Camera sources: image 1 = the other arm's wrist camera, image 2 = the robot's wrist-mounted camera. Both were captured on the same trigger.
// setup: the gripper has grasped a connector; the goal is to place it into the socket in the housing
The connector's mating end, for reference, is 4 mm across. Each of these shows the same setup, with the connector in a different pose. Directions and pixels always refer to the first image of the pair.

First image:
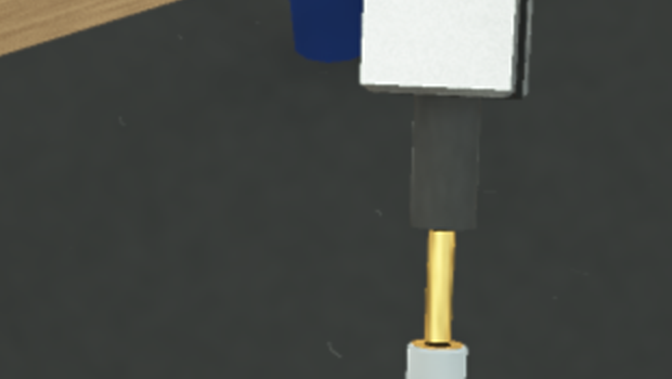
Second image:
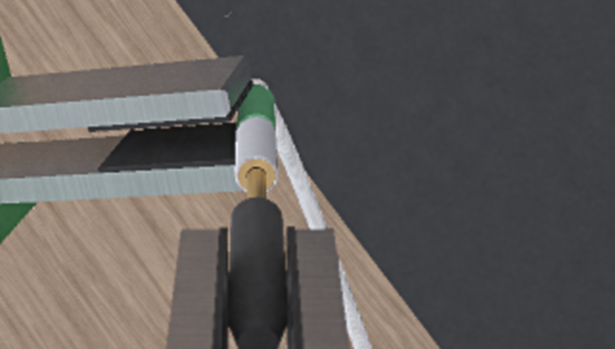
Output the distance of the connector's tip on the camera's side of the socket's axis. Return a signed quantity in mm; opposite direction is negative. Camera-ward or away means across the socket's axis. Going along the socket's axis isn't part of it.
0.0

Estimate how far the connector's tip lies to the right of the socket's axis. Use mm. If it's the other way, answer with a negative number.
-0.1
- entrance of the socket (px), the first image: [437, 344]

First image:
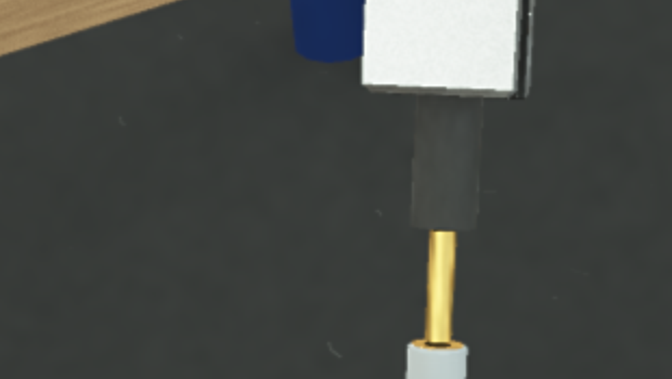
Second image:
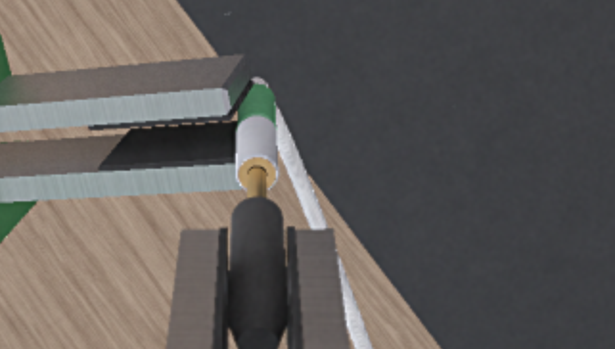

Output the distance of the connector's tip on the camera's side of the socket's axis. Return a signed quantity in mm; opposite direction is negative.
0.0

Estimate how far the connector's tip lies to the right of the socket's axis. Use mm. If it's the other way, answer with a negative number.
0.0
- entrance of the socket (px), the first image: [437, 344]

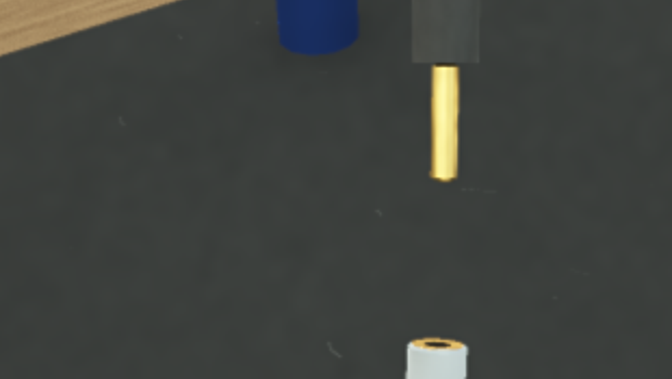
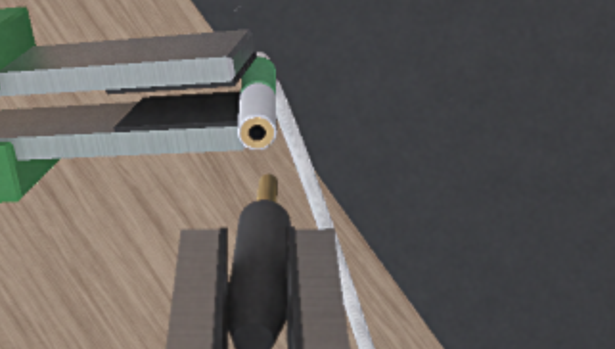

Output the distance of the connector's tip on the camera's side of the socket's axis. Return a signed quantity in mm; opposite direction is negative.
-2.9

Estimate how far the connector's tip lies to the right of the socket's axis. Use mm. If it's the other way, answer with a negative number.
-0.3
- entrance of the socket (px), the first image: [437, 344]
